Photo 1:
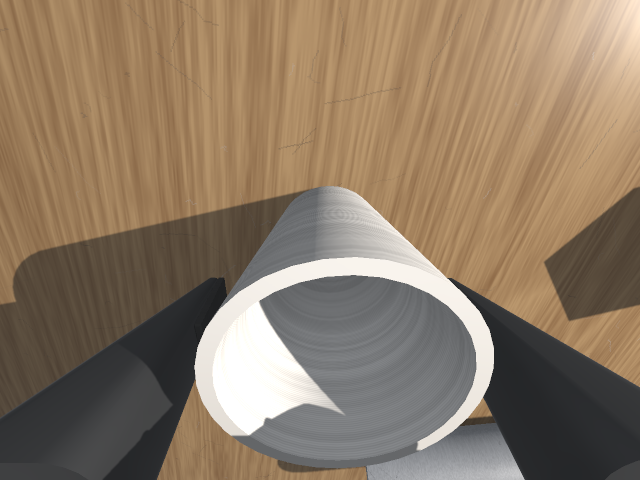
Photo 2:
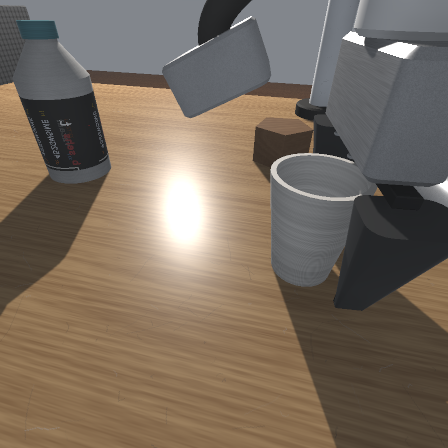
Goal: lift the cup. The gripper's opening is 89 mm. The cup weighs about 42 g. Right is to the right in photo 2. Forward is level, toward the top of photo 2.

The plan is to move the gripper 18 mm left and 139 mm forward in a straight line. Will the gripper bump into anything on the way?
Yes.
